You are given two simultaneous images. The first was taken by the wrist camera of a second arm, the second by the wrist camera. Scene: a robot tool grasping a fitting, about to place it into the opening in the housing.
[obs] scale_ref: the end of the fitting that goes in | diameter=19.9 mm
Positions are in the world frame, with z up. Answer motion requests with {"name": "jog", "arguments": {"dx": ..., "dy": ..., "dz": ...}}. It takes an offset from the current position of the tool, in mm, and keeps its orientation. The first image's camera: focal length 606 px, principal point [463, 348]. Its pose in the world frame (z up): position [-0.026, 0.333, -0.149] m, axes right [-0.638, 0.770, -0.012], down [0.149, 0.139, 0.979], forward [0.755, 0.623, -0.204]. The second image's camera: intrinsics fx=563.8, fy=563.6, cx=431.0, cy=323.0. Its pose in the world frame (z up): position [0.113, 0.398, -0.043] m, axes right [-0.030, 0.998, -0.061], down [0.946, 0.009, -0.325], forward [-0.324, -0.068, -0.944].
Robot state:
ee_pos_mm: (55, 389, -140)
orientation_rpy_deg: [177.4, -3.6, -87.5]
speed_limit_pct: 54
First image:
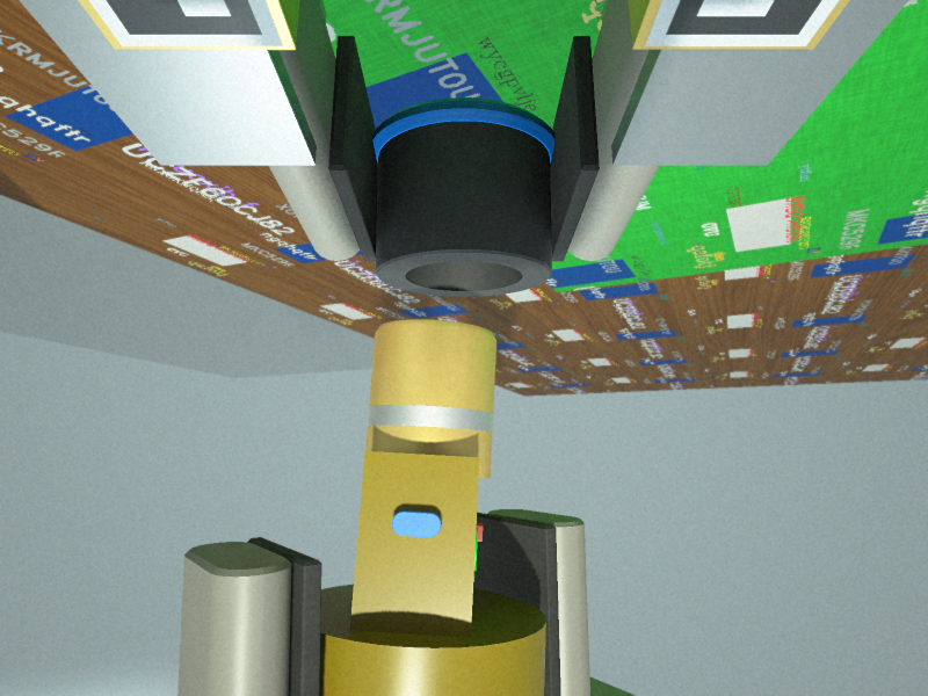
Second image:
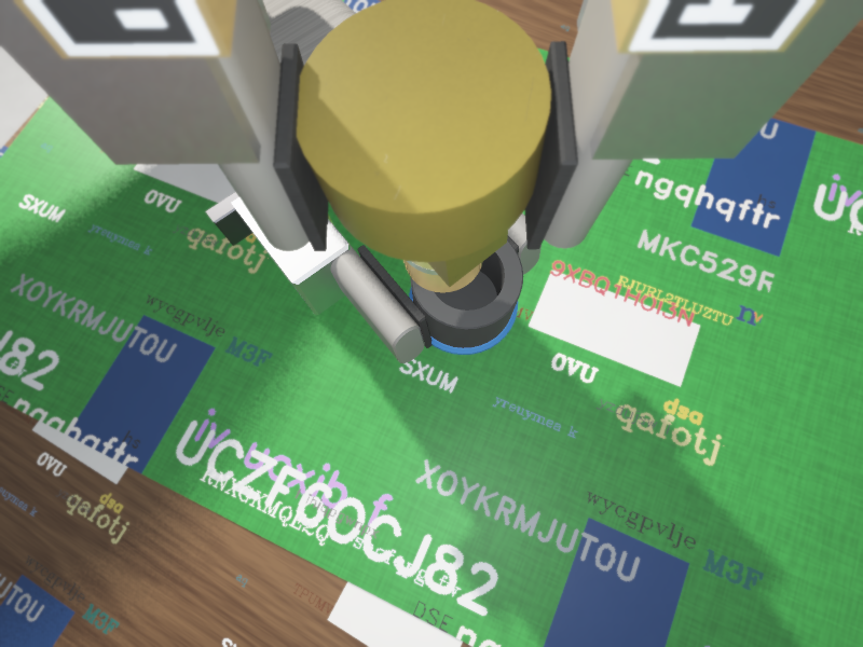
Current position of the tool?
(55, 389, -140)
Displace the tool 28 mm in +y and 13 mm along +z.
{"name": "jog", "arguments": {"dx": 0, "dy": 28, "dz": 13}}
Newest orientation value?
[177.4, -3.6, -87.5]
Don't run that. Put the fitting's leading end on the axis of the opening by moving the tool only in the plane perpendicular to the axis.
{"name": "jog", "arguments": {"dx": 1, "dy": 6, "dz": 0}}
